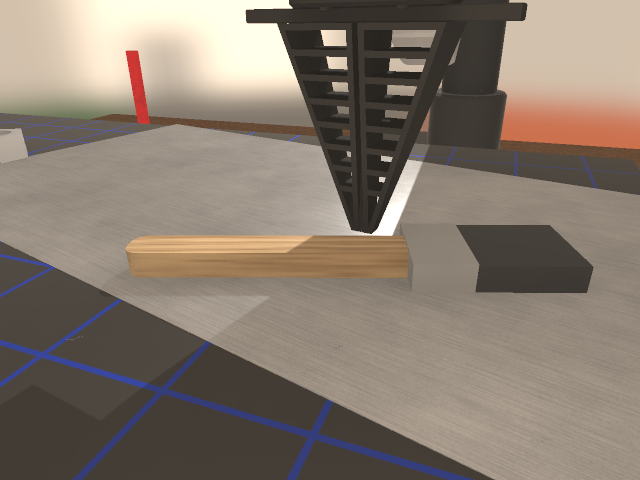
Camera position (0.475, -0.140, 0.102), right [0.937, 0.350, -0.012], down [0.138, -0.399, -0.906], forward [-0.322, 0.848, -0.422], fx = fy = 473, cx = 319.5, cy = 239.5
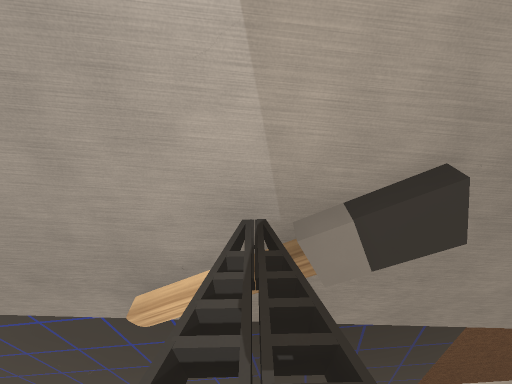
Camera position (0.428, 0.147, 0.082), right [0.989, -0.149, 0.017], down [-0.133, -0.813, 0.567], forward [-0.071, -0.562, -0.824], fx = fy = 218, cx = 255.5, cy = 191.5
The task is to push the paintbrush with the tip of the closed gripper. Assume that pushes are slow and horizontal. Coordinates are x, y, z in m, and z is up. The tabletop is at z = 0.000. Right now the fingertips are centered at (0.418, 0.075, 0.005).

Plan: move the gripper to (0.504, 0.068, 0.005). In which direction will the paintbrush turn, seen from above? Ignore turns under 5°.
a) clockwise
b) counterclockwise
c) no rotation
a
